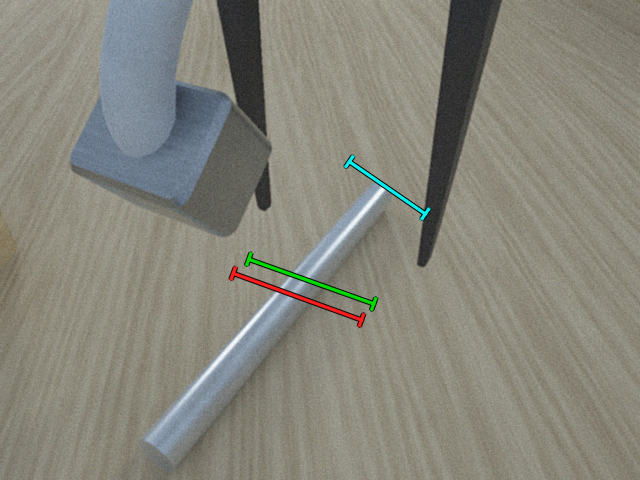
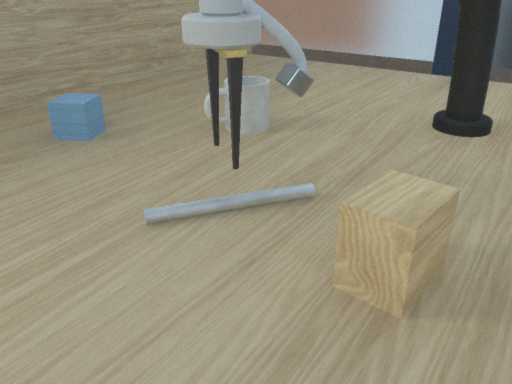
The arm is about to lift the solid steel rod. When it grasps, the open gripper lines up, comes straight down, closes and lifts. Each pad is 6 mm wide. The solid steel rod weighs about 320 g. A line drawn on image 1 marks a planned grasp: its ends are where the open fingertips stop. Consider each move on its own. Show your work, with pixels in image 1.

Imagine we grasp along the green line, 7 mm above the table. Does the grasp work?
Open fingertips: (248, 259) and (373, 303)
Way in: clear.
The fingers overlap it by 10 mm from their tips.
Width at the pads: 16 mm
Once gripped, the pads press on it head-on.
Weight: about 320 g
Center of mass: (294, 293), 12 mm horizontally from the middle of where it's gripped
The pads can hold that.
Answer: Yes

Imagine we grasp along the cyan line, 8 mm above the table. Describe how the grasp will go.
Open fingertips: (349, 161) and (425, 213)
Way in: clear.
Between the pads: nothing. They close 3 mm to the side of it.
Answer: The fingers miss it, and close on air.
